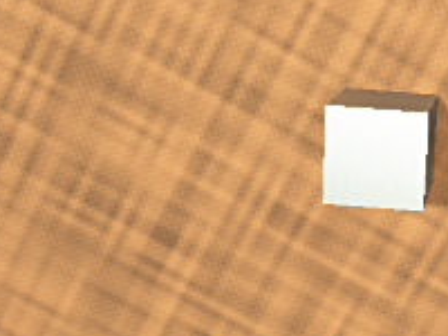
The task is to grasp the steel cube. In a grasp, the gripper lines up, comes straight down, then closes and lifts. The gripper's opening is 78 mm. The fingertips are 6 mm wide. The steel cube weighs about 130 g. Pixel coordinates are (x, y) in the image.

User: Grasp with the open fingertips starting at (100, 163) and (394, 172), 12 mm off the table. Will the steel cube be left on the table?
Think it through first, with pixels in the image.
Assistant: Way in: a finger hits the steel cube at (386, 197).
Answer: Yes
